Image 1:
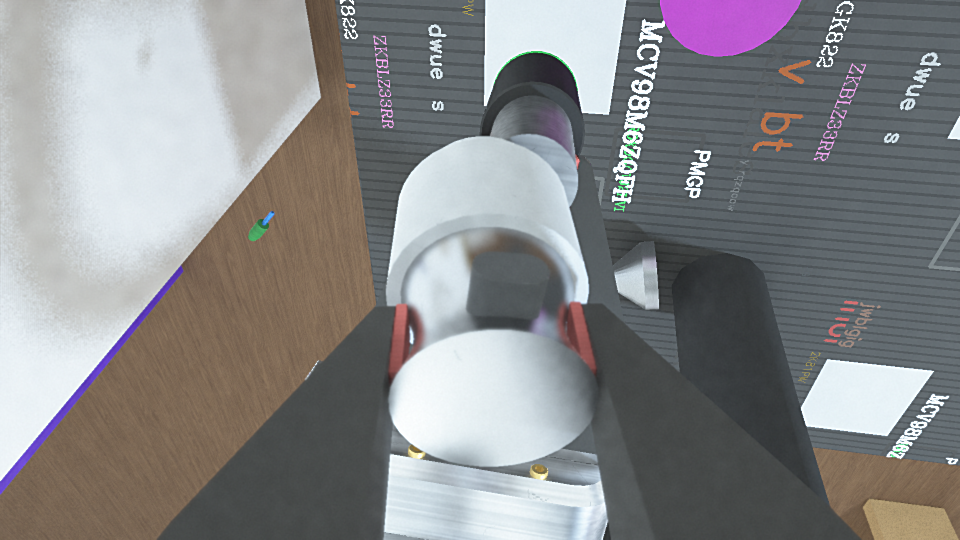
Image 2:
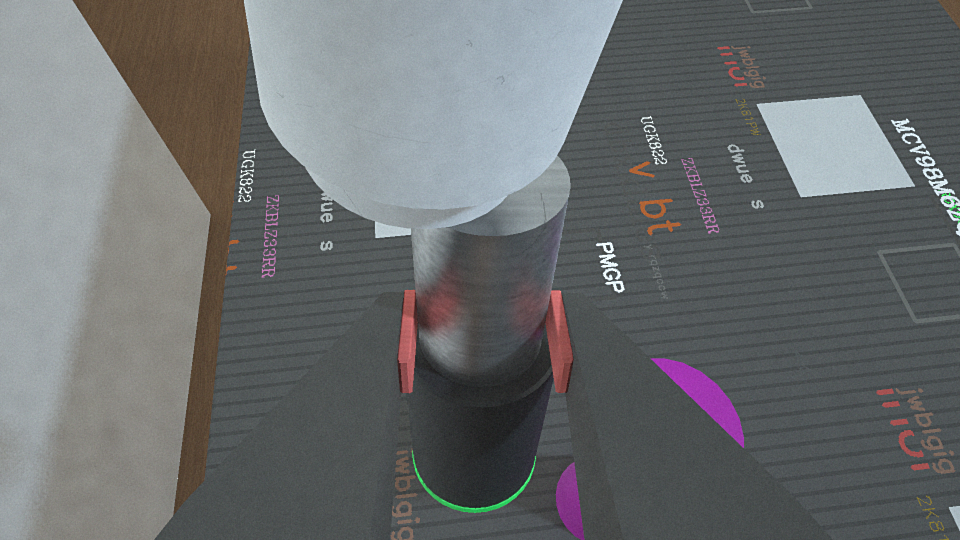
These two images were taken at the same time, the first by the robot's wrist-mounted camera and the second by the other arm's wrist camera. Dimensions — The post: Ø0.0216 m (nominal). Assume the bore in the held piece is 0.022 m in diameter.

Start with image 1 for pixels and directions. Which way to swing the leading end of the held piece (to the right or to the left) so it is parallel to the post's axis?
Right
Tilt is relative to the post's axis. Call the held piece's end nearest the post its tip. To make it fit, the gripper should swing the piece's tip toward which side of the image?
Right
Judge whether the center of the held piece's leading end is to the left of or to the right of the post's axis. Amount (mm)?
Left, 9 mm
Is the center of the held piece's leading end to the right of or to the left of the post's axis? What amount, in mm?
Left, 9 mm
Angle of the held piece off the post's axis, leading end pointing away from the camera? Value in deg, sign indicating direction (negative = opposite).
-9
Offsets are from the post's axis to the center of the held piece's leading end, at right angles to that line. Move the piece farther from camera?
No
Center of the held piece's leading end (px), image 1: (481, 194)
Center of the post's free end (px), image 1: (528, 182)
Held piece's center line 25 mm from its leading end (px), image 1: (485, 268)
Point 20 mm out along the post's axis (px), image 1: (525, 219)
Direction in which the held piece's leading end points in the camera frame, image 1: [-0.03, -0.62, 0.78]
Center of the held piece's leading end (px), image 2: (413, 139)
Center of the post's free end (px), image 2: (488, 177)
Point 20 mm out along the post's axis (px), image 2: (496, 34)
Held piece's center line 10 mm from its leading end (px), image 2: (421, 74)
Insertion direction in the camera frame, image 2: [-0.03, 0.66, 0.75]
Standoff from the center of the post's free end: 7 mm
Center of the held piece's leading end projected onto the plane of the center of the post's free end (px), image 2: (416, 185)
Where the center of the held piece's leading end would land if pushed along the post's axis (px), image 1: (484, 182)
